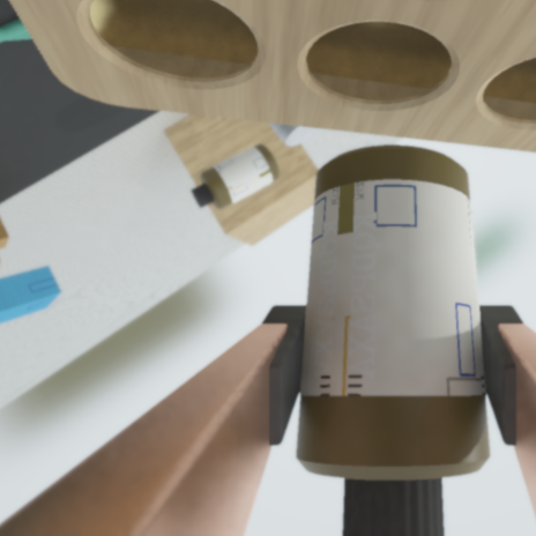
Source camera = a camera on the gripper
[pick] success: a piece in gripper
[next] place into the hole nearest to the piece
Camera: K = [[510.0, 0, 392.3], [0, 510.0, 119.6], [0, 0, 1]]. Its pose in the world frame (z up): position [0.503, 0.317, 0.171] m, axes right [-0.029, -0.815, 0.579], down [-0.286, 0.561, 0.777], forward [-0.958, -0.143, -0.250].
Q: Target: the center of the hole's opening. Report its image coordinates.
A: (378, 72)
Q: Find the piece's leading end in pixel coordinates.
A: (392, 173)
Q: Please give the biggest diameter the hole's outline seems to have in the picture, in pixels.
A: 146
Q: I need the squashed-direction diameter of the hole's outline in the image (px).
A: 82
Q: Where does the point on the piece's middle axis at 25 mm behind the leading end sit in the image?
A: (392, 279)
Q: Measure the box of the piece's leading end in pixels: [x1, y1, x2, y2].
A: [324, 144, 459, 196]
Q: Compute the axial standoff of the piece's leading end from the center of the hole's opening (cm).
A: 2.75
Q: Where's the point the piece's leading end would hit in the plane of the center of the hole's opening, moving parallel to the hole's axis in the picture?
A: (392, 78)
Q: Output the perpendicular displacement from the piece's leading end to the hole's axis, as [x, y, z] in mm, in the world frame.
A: [2.9, 2.5, -2.5]
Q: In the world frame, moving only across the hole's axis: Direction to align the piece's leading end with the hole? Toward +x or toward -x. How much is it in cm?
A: 0.29 cm +x
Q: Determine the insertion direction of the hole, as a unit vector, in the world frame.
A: [-0.20, -0.56, -0.80]
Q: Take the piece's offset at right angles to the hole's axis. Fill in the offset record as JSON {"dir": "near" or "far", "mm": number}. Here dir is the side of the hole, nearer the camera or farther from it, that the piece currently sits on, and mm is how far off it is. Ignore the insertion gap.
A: {"dir": "far", "mm": 2.8}
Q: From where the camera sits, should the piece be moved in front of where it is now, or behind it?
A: in front
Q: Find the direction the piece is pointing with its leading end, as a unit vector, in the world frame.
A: [-0.20, -0.56, -0.80]
